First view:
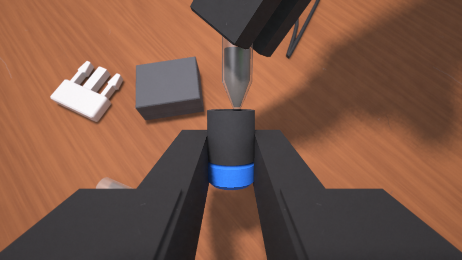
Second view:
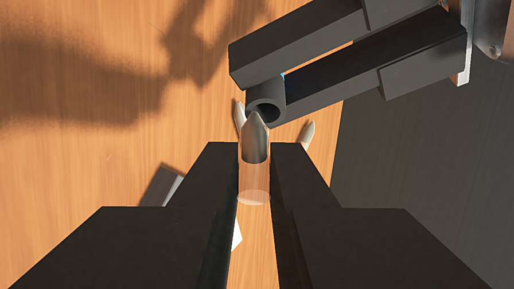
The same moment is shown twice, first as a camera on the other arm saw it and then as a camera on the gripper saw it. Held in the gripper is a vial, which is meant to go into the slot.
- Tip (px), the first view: (236,109)
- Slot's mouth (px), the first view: (230,110)
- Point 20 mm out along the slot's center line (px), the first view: (230,58)
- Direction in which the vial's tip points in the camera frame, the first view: [-0.01, 0.99, 0.14]
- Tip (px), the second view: (254,113)
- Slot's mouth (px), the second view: (265,113)
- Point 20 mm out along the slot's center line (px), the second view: (266,149)
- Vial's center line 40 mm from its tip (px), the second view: (253,192)
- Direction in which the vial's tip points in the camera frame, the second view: [0.00, -0.79, 0.61]
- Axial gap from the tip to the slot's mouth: 0.0002 m
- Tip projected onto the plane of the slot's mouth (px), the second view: (254,113)
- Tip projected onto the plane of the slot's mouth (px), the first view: (236,109)
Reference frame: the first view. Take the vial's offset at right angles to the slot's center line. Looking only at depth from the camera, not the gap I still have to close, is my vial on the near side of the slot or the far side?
It's on the far side.
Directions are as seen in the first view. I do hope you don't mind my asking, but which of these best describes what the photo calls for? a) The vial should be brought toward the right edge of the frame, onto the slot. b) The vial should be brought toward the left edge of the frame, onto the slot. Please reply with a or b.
b
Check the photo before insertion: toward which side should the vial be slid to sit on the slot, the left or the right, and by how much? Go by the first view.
The left, 2.4 mm
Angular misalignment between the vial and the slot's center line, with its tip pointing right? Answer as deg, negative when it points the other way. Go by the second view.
-1
